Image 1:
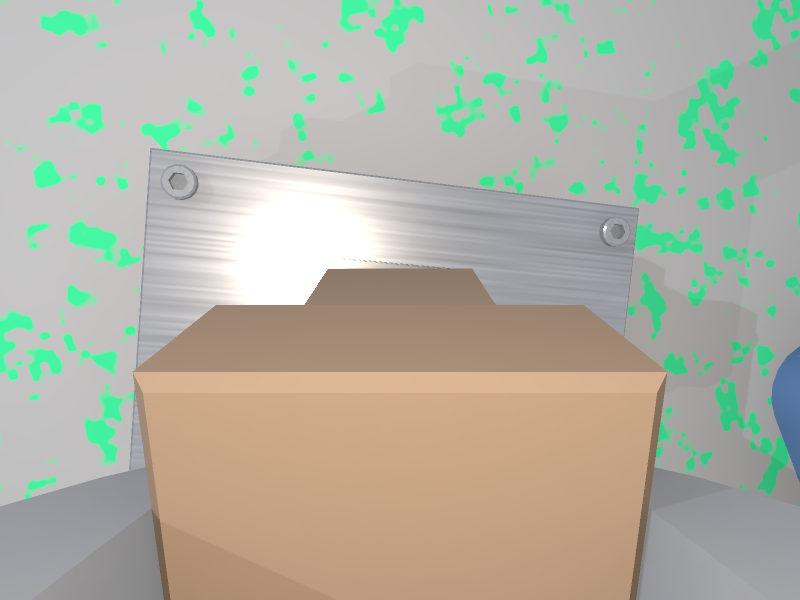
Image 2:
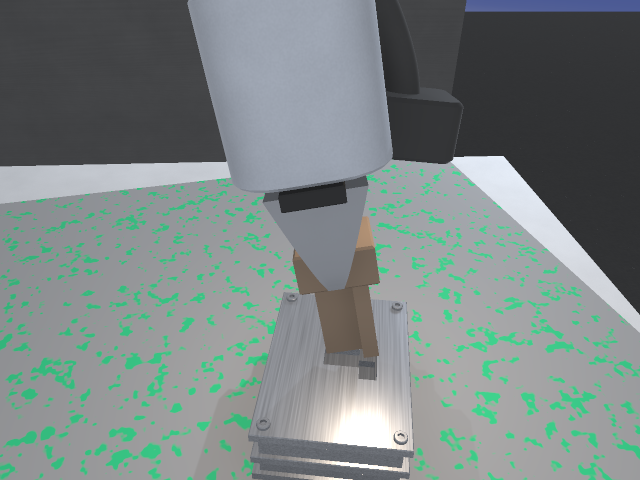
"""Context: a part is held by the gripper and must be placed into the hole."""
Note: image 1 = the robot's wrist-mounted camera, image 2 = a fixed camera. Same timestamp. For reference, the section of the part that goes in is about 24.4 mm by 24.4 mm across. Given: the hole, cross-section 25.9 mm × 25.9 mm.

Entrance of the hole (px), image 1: (393,330)
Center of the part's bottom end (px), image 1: (399,337)
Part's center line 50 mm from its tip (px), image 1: (399,528)
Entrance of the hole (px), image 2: (350,357)
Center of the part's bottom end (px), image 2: (351,343)
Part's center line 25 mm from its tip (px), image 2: (343,299)
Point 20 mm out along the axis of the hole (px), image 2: (352,327)
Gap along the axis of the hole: 9 mm
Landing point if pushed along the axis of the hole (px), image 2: (350,357)
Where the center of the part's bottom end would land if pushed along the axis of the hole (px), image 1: (391,330)

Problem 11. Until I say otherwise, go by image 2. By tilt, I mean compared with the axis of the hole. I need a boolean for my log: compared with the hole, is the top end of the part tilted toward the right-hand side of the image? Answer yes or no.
no

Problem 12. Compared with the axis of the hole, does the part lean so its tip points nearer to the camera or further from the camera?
Nearer

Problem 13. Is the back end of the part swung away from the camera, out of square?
Yes

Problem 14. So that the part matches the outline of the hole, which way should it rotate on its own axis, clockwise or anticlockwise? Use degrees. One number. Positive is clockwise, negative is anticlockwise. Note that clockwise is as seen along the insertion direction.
6

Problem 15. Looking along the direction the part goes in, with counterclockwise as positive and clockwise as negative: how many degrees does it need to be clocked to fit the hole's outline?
-6°

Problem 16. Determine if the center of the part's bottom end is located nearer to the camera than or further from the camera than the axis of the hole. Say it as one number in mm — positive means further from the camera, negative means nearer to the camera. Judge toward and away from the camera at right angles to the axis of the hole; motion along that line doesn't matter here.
0

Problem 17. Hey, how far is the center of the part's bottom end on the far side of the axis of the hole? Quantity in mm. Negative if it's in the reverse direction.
0
